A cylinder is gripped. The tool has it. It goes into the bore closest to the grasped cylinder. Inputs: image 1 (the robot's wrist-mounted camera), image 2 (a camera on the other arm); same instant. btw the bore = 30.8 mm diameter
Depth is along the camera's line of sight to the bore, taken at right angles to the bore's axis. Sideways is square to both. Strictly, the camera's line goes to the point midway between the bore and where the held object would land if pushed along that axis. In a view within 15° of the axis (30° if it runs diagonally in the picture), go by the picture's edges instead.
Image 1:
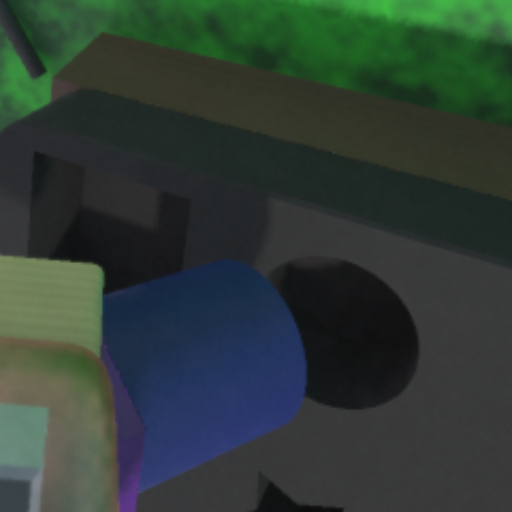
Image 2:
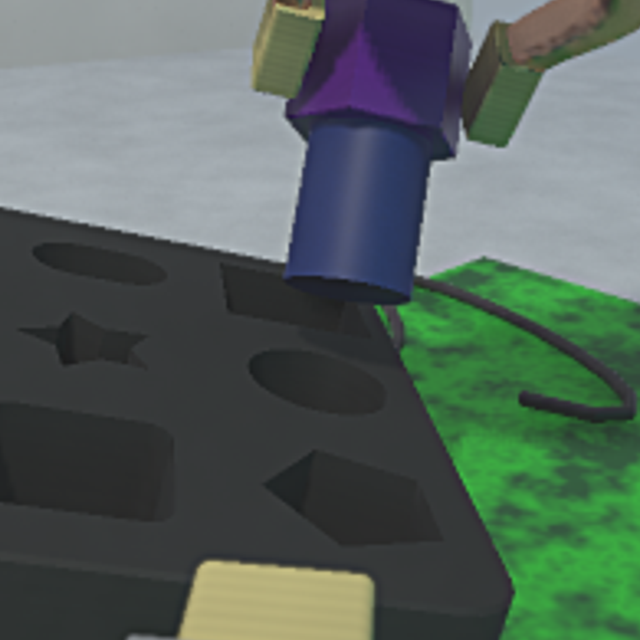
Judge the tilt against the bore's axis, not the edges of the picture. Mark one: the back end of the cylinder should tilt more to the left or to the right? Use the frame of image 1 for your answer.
right
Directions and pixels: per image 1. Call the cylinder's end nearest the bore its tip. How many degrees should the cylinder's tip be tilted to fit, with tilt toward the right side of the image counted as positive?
-27°
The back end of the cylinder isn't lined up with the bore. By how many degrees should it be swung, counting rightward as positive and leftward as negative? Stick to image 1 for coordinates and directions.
+27°
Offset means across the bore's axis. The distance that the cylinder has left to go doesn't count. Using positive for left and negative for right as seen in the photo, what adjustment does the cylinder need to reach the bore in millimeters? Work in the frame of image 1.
-12.1 mm
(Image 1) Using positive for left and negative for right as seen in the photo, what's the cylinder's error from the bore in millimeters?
+12.1 mm
